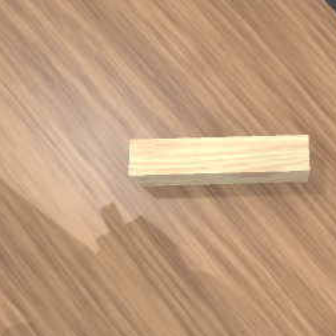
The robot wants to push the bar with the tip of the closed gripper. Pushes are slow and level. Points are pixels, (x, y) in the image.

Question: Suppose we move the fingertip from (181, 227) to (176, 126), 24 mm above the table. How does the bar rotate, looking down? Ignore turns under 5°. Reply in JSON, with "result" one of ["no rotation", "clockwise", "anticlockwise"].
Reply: {"result": "clockwise"}
